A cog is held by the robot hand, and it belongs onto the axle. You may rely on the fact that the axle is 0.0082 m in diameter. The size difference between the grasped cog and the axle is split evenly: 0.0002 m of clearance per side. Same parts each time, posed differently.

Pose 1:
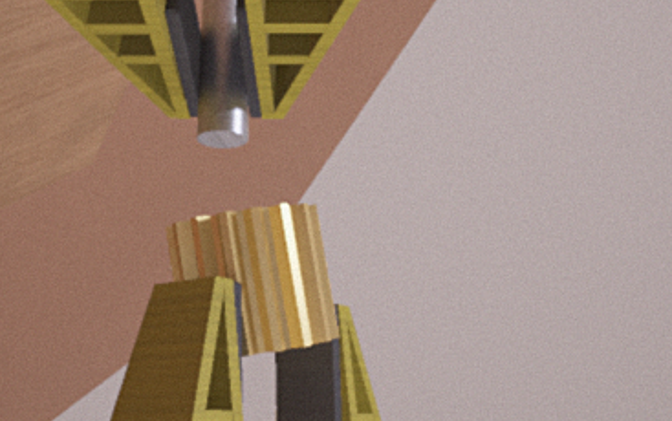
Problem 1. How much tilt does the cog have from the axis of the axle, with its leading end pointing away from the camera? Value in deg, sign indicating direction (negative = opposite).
-8.9
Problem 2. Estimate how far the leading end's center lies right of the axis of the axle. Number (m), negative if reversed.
0.0032
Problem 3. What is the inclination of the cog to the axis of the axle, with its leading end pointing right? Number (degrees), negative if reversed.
-9.1
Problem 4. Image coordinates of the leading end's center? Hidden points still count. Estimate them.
(241, 217)
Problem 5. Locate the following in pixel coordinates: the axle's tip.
(222, 139)
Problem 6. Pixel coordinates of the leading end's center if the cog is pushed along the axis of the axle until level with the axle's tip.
(241, 139)

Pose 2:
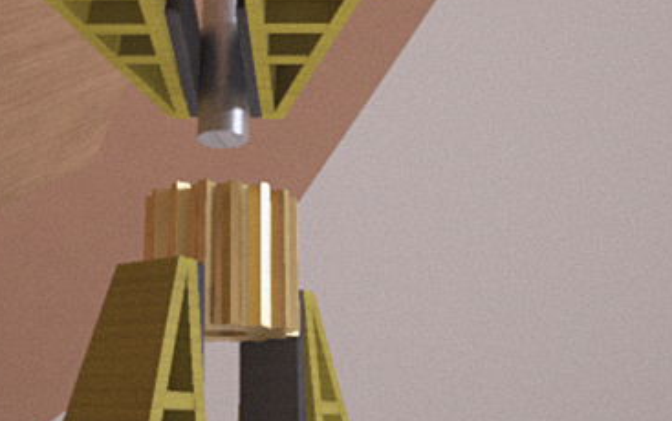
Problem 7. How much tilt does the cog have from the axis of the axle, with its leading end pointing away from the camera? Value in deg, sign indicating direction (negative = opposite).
0.0
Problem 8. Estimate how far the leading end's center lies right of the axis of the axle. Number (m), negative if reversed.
0.0000
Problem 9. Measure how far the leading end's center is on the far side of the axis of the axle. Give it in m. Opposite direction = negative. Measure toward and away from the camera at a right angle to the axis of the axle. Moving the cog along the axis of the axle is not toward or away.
0.0000
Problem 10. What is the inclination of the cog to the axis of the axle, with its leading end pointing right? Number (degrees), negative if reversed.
0.0
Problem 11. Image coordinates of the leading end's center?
(221, 201)
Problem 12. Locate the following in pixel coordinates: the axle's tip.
(222, 139)
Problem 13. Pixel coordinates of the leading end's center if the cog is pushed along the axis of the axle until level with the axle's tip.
(222, 139)

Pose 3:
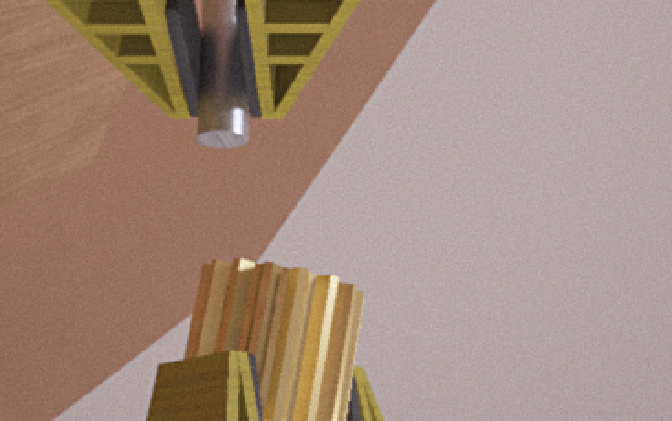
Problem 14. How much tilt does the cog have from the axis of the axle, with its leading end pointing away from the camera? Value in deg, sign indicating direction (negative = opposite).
1.4
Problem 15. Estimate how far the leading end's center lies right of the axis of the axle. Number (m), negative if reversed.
0.0093
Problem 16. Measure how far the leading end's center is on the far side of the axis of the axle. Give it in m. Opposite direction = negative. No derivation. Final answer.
-0.0064
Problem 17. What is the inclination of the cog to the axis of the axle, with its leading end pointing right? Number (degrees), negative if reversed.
10.6
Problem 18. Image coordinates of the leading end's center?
(282, 282)
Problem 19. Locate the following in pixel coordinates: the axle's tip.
(222, 139)
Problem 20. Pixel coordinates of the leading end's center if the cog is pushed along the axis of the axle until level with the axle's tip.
(281, 125)

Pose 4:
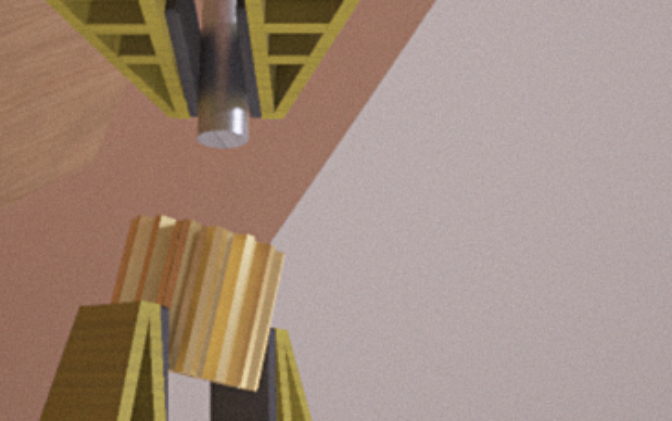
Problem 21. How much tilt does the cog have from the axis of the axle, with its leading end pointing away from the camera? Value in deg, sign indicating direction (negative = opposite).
-2.8
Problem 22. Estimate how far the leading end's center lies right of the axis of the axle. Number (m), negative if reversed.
-0.0019
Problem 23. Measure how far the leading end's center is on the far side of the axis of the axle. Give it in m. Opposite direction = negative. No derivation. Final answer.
-0.0030
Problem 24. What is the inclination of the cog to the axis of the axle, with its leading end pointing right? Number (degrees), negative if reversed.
12.3
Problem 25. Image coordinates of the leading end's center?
(208, 239)
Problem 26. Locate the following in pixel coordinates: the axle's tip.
(222, 139)
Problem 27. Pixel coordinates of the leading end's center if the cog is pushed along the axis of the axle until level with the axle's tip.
(210, 132)
